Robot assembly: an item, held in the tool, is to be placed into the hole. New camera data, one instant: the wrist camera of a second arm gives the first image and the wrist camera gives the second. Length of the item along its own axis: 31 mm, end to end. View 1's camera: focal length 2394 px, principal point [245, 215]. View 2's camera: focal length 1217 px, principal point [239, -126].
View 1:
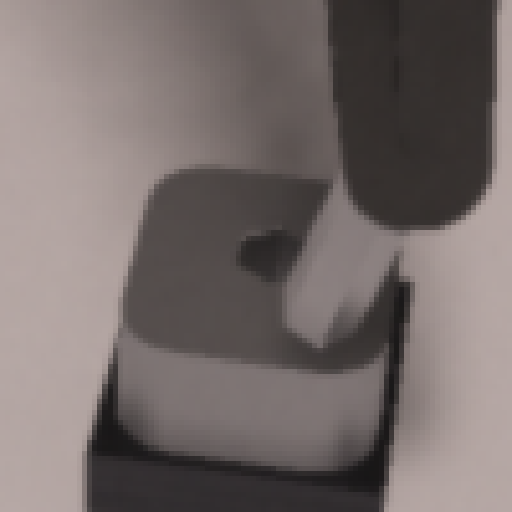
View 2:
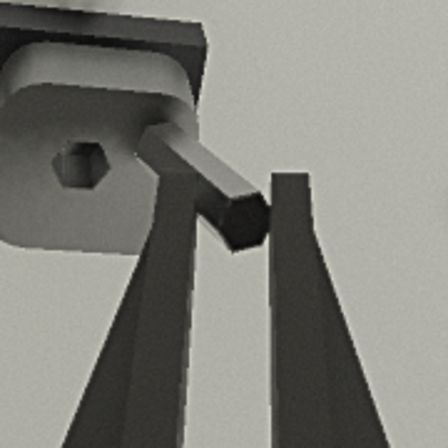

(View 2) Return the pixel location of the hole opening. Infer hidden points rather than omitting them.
[81, 165]
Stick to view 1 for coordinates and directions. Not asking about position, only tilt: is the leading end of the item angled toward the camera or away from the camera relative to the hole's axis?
away
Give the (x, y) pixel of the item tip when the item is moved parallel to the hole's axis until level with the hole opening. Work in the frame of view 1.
[315, 330]
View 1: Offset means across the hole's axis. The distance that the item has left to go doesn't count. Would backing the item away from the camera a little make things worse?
No
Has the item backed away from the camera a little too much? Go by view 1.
No
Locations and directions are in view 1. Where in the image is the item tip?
[317, 313]
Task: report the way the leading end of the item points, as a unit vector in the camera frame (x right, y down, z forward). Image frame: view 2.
[-0.41, -0.10, 0.91]
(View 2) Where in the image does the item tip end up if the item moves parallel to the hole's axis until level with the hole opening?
[158, 139]
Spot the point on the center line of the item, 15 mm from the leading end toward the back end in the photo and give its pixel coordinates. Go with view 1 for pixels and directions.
[358, 233]
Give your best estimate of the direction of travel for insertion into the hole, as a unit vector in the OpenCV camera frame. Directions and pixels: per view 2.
[-0.15, -0.30, 0.94]
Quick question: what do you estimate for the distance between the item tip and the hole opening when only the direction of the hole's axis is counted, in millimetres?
2.4 mm
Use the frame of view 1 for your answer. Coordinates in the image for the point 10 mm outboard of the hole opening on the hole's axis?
[282, 181]
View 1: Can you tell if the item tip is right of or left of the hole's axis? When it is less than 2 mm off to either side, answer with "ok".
right
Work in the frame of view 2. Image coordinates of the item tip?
[160, 147]
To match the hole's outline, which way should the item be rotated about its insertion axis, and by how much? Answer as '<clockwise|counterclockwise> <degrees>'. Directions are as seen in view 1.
clockwise 9.3
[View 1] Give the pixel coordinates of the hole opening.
[275, 254]
